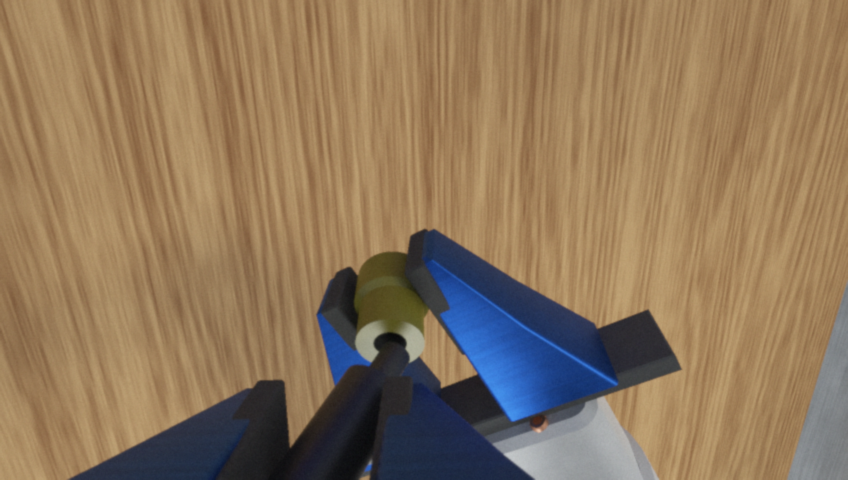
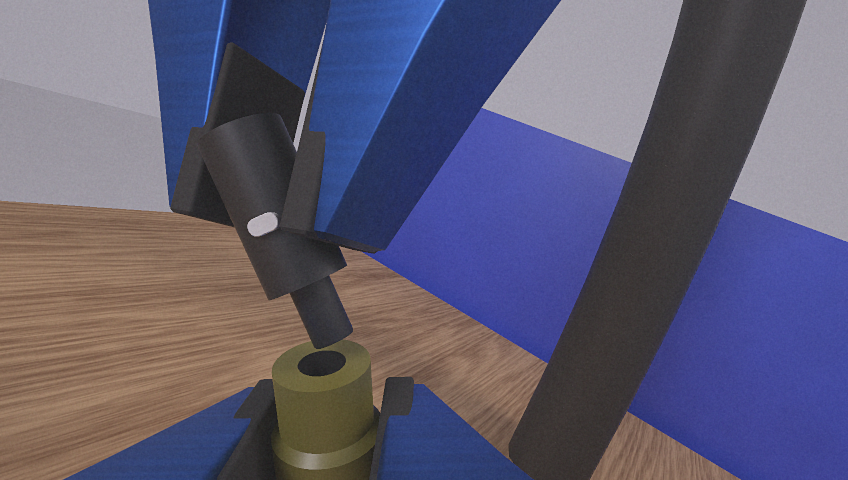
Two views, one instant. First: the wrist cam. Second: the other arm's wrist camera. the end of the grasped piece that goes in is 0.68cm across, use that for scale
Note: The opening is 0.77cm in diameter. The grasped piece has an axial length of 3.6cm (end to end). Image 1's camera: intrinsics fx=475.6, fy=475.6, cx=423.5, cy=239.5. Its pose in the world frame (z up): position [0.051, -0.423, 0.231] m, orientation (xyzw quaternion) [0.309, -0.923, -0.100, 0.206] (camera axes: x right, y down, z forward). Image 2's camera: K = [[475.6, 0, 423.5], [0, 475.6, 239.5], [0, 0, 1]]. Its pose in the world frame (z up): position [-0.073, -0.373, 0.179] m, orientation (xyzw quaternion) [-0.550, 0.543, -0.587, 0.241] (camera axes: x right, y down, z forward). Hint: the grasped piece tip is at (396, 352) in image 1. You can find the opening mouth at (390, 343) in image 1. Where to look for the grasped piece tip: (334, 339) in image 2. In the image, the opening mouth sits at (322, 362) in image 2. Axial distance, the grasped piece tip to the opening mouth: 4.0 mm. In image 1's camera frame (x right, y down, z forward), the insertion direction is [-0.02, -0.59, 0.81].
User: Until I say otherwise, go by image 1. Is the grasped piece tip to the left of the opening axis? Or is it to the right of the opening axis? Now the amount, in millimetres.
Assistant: 1.6 mm right
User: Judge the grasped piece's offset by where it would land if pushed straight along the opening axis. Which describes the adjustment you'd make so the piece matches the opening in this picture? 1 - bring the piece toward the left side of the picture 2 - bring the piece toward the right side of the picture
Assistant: 1
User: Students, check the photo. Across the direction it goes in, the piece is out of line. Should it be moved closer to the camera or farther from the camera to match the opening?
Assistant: Farther
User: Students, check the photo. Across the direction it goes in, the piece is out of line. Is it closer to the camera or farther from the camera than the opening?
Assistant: Closer
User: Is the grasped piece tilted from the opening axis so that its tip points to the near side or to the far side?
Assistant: Near side
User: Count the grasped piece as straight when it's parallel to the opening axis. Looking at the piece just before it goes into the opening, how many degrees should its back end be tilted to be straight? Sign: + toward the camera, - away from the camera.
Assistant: +2°
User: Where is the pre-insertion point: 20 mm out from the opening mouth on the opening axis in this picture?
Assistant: (386, 422)
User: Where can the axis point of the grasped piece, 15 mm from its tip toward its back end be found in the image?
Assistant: (361, 407)
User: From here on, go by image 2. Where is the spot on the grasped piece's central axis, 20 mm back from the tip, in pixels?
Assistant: (283, 225)
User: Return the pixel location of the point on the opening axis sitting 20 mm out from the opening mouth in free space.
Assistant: (311, 246)
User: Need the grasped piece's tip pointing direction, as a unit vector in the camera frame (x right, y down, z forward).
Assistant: [0.40, 0.92, 0.07]
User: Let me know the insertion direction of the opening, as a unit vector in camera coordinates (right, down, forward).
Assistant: [0.02, 0.95, 0.30]
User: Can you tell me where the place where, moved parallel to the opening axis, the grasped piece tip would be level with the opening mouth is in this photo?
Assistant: (336, 360)
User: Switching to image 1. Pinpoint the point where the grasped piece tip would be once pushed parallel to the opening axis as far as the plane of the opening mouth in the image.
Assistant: (397, 338)
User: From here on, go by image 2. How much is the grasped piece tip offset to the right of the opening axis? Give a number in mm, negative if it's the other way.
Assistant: +2.3
